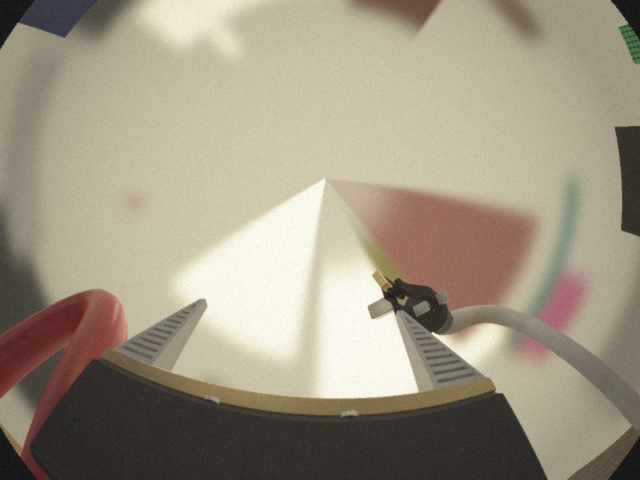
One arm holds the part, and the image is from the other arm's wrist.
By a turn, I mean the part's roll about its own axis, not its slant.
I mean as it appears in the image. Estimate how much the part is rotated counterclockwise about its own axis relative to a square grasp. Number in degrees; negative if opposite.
16
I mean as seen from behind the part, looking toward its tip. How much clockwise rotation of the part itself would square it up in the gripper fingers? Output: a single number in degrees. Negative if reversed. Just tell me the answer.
-16
